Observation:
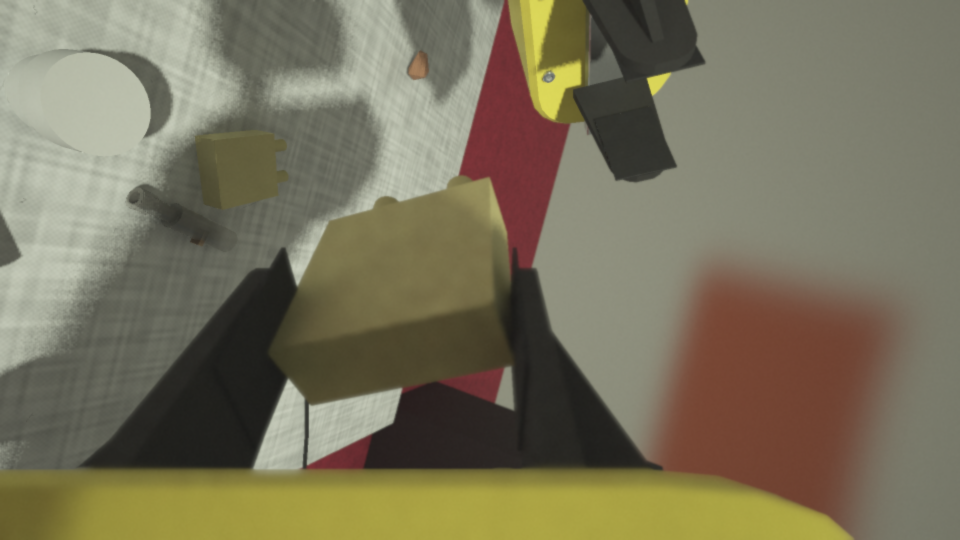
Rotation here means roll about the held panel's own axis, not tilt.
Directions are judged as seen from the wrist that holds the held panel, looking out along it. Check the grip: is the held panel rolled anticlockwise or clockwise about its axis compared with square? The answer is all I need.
anticlockwise
